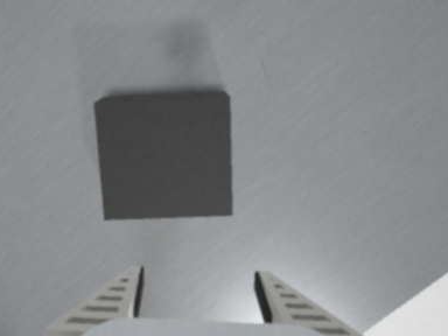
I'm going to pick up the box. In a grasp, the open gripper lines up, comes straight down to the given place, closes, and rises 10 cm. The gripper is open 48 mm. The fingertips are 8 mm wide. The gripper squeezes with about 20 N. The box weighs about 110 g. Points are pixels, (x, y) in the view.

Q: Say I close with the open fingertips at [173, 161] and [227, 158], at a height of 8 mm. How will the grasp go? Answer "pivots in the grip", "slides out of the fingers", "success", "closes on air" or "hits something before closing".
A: hits something before closing
